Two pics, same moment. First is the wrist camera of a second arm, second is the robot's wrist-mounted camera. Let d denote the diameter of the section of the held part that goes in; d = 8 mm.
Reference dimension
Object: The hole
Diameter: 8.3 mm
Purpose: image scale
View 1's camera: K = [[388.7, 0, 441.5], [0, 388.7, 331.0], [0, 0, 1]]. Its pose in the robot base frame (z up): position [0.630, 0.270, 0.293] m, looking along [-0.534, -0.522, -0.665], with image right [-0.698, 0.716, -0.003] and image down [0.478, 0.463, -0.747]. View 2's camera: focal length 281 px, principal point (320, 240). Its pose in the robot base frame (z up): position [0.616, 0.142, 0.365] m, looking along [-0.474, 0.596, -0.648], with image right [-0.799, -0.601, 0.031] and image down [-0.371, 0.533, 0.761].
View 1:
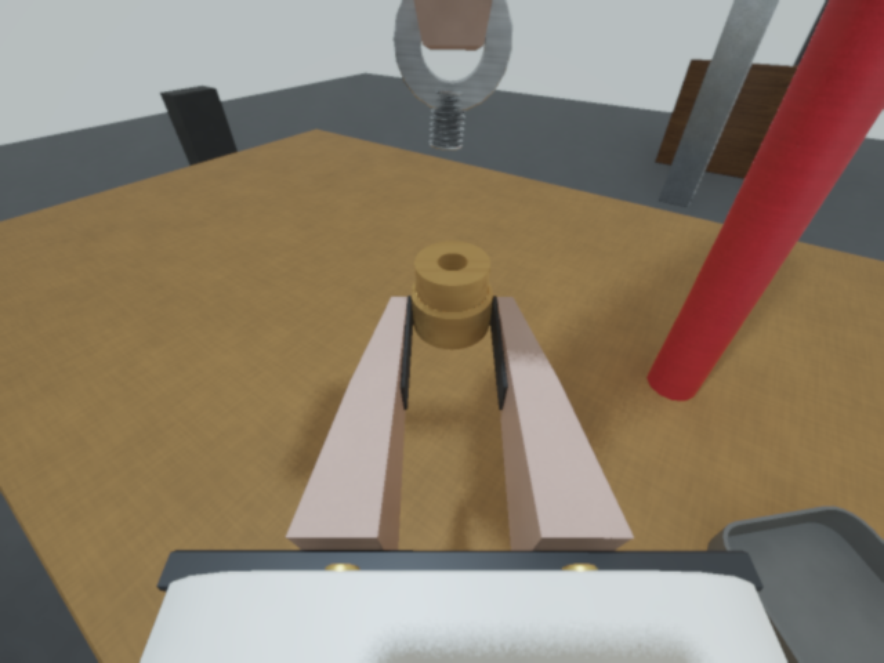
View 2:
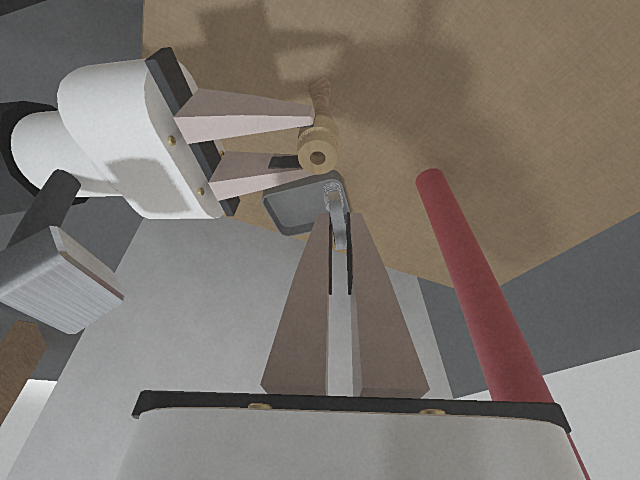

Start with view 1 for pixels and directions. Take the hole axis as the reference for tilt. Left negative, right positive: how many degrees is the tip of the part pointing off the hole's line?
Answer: -4°
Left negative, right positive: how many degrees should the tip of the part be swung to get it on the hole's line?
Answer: 4°
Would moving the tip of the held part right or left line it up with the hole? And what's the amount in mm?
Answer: Right, 2.0 mm
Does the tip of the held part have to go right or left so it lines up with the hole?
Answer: Right
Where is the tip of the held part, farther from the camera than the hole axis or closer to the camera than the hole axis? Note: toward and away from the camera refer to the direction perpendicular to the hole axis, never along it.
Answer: Farther
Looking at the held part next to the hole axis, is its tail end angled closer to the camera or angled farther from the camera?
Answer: Farther
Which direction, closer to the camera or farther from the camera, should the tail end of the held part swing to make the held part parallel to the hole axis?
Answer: Closer
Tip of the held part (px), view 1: (445, 146)
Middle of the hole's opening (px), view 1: (452, 261)
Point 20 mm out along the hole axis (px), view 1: (453, 191)
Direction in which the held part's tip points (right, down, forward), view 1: [-0.07, 0.78, 0.63]
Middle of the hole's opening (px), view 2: (317, 158)
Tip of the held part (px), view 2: (331, 188)
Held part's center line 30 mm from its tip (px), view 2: (340, 240)
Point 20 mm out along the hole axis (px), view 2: (316, 182)
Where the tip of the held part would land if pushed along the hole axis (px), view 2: (332, 153)
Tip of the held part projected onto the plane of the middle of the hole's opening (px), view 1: (445, 246)
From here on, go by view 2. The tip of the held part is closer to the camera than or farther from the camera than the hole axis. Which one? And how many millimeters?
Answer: Closer, 3.0 mm
